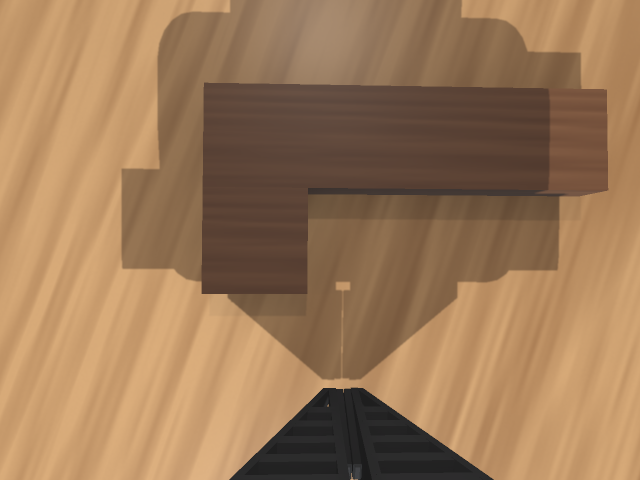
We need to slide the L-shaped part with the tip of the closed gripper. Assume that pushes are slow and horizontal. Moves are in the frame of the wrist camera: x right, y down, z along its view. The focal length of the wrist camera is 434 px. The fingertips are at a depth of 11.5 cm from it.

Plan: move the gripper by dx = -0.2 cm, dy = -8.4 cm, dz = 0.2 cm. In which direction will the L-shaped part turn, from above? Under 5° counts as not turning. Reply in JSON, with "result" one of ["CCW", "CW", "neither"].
{"result": "CW"}
